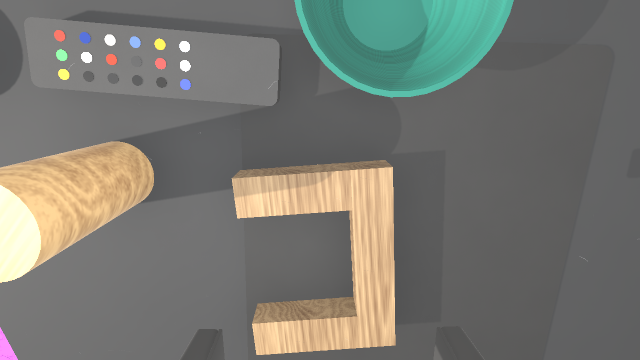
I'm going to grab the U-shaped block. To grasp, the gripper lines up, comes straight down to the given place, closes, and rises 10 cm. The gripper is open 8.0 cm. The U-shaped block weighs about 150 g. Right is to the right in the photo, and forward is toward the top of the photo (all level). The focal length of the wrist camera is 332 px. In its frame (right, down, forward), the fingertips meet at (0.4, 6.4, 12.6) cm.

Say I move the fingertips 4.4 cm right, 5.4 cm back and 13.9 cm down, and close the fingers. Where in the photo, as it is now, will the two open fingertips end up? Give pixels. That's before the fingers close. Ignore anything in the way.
(326, 279) and (422, 278)

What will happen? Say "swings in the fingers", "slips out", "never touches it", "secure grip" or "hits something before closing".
secure grip

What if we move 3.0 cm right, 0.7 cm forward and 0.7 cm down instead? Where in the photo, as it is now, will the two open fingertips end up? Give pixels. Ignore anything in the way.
(303, 320) and (504, 318)
